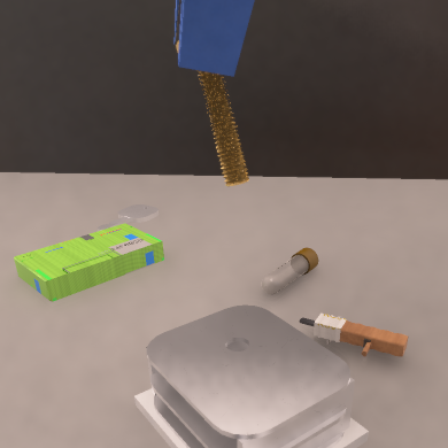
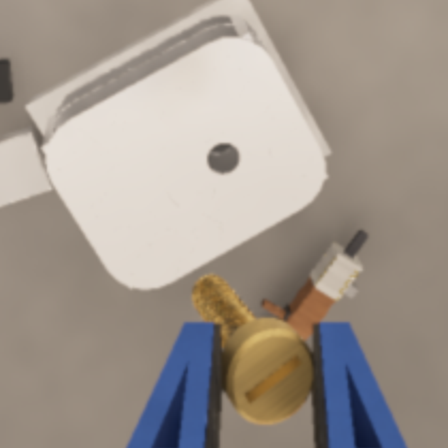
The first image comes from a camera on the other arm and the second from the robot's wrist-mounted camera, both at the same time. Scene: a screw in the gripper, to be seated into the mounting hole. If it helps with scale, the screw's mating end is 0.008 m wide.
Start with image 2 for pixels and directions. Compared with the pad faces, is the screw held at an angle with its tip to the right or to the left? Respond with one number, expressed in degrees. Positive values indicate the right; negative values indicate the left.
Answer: -18
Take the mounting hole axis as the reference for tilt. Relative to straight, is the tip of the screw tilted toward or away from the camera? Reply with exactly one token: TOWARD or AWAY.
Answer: AWAY
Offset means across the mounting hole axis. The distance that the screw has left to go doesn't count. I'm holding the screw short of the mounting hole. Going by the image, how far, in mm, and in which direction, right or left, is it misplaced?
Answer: 10.0 mm, left
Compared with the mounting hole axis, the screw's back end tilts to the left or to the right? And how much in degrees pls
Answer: Right, 11 degrees
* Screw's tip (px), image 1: (237, 183)
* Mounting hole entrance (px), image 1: (237, 344)
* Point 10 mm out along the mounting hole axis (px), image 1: (237, 322)
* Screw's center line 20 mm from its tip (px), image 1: (221, 116)
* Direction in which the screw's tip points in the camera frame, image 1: [0.22, 0.90, 0.38]
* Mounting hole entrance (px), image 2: (223, 158)
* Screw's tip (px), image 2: (209, 292)
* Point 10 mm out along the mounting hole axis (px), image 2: (227, 173)
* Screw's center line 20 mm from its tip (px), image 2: (236, 328)
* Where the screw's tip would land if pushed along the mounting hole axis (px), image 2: (187, 161)
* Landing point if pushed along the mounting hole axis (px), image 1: (241, 359)
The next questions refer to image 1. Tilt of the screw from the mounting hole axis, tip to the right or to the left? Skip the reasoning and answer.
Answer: Right
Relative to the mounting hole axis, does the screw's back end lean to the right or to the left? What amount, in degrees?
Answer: Left, 13 degrees
